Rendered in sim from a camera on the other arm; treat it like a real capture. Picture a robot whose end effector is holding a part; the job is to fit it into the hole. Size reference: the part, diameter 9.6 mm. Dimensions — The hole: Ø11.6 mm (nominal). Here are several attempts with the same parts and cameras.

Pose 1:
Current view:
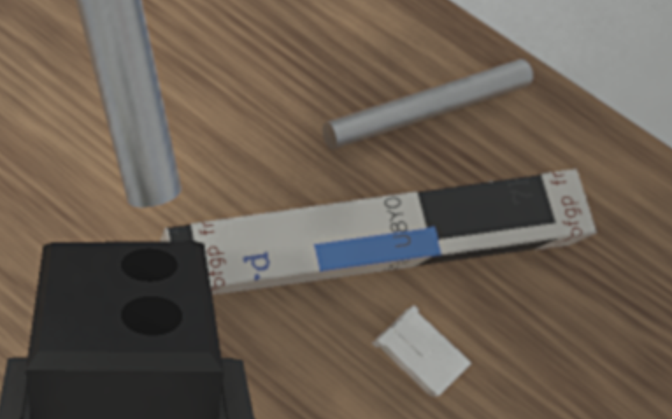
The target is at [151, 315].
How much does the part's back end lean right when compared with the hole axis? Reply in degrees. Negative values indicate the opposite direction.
-13

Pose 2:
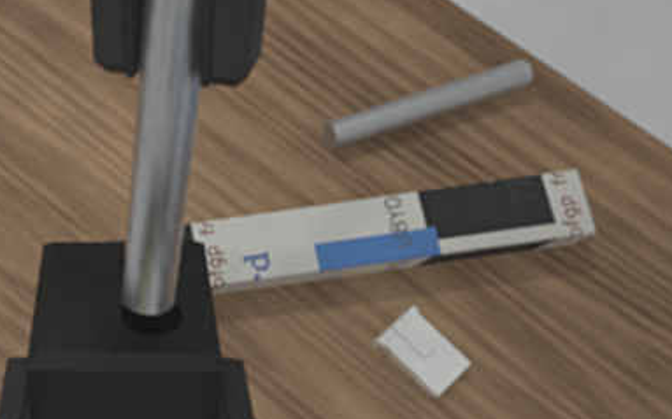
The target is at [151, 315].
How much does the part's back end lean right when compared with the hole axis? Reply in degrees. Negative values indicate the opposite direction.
+4

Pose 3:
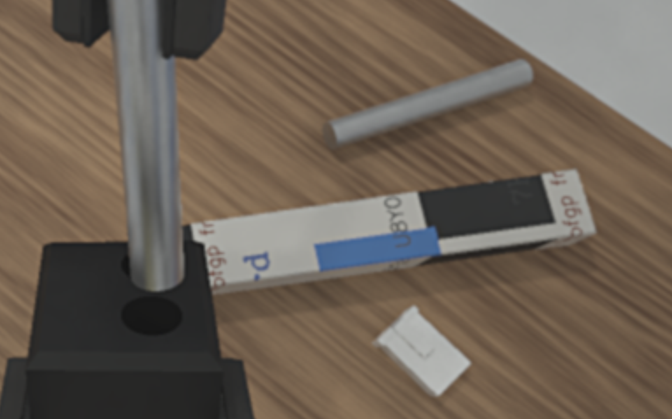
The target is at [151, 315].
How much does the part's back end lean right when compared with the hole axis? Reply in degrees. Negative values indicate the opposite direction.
-4

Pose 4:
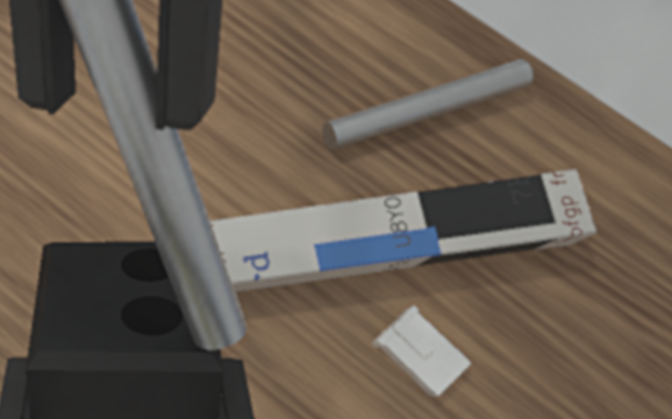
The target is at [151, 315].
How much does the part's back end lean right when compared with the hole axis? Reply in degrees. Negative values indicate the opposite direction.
-21

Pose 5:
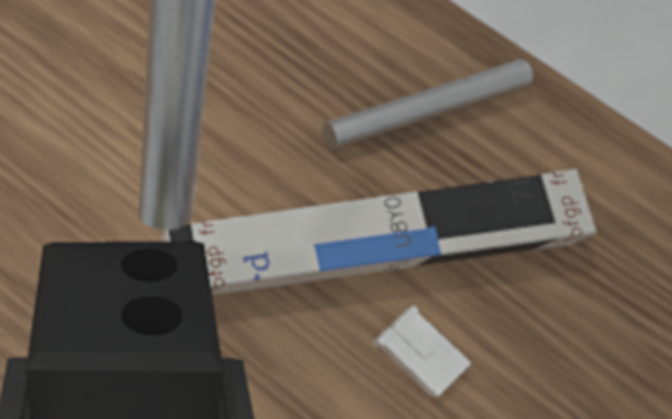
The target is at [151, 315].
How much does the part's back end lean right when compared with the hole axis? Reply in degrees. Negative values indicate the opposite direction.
+2

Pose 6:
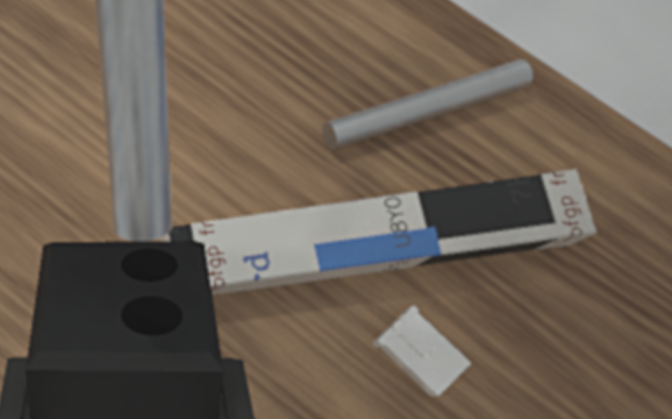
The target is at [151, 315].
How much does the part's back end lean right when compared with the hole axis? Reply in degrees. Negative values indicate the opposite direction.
-4

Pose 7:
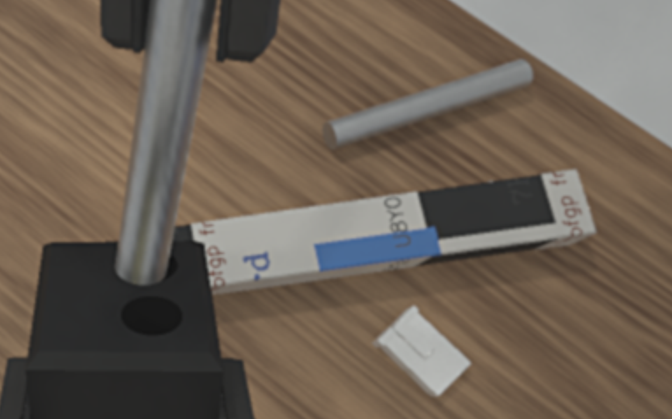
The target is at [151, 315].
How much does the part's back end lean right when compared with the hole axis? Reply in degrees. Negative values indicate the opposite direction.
+6

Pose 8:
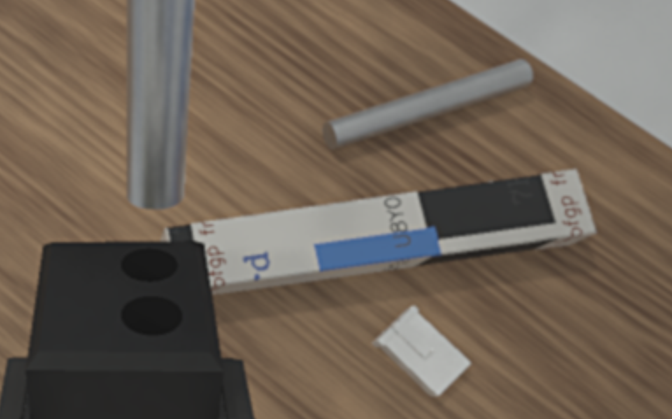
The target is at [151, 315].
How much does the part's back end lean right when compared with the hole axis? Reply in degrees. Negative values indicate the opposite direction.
0
